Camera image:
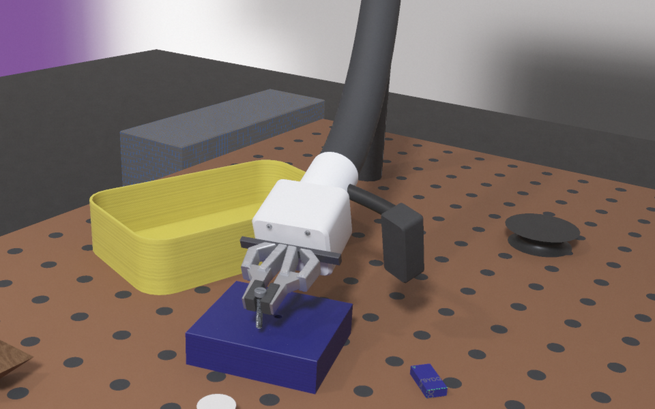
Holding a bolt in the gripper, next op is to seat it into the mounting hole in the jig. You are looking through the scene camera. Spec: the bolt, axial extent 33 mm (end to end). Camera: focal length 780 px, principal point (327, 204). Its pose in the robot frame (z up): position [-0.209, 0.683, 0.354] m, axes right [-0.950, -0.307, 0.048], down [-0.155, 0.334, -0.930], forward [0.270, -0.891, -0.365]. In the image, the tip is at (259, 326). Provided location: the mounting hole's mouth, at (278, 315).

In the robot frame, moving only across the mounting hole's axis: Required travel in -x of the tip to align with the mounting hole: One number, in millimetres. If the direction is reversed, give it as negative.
3

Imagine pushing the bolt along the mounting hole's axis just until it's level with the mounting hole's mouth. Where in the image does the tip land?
(258, 335)

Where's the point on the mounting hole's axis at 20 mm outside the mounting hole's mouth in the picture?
(278, 294)

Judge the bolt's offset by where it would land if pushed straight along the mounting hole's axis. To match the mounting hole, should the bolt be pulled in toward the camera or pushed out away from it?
Pushed out

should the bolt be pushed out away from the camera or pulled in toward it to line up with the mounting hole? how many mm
pushed out away from the camera, 32 mm

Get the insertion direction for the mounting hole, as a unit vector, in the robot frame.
[0.00, 0.00, -1.00]

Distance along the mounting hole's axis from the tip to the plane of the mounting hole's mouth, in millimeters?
8 mm

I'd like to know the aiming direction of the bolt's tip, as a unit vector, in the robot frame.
[0.03, -0.03, -1.00]

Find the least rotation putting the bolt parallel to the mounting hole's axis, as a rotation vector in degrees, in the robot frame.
[1, 2, 0]

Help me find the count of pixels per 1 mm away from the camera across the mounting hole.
0.6
